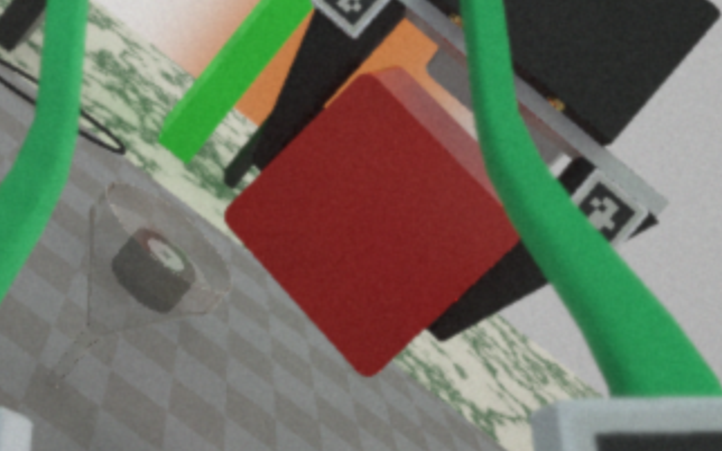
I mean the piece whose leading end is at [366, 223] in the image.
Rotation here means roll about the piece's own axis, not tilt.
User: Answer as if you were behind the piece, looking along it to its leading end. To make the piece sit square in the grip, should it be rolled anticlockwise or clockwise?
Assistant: Clockwise
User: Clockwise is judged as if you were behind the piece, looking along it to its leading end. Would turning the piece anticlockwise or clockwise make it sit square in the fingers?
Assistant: Clockwise
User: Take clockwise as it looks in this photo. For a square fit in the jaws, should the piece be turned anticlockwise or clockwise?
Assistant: Anticlockwise
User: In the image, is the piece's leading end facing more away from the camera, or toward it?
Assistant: Toward
